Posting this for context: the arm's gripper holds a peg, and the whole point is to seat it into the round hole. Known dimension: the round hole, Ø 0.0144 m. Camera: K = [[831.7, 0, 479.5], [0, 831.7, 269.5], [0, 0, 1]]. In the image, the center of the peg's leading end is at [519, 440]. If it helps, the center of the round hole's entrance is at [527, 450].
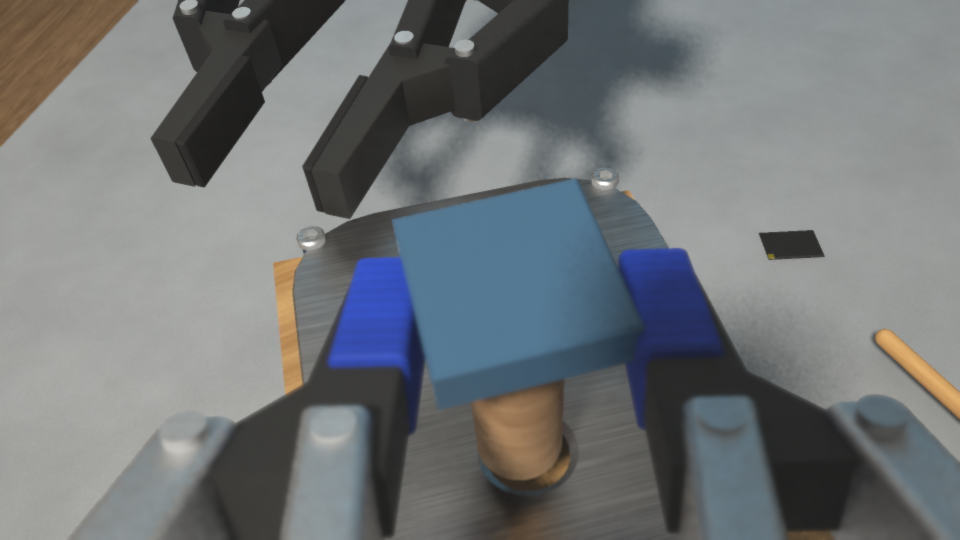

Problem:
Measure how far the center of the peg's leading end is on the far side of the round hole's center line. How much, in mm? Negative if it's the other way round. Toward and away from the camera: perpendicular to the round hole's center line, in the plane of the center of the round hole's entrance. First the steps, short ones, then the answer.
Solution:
Tip at [519, 440], round hole at [527, 450]
Gap along the axis ≈ 6.0 mm
Pushed straight in, it lands at [519, 460]
Its miss has a component of 9.7 px nearer to the camera
Scale that way ≈ 5.1 px/mm
Offset = 9.7 / 5.1 = 1.9 mm
Final answer: -1.9
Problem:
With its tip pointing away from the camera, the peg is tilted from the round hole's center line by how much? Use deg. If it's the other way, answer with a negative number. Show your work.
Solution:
If it were straight, the peg would be seen about 33° from end-on
It's seen about 26° from end-on
Its back end leans 33 - 26 = 7° nearer to the camera, so its tip points further from the camera
Final answer: 7
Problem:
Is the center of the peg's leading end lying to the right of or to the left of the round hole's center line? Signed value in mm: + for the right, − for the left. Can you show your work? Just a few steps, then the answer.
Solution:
Tip at [519, 440], round hole at [527, 450]
Gap along the axis ≈ 6.0 mm
Pushed straight in, it lands at [519, 460]
Its miss has a component of 8.1 px to the left
Scale that way ≈ 5.91 px/mm
Offset = 8.1 / 5.91 = 1.4 mm
Final answer: -1.4
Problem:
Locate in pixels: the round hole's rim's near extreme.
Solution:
[529, 487]
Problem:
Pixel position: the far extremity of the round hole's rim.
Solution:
[526, 415]
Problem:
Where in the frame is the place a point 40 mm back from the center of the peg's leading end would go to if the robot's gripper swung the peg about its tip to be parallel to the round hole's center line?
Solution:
[511, 266]
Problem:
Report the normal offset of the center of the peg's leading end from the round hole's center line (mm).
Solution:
2.3 mm
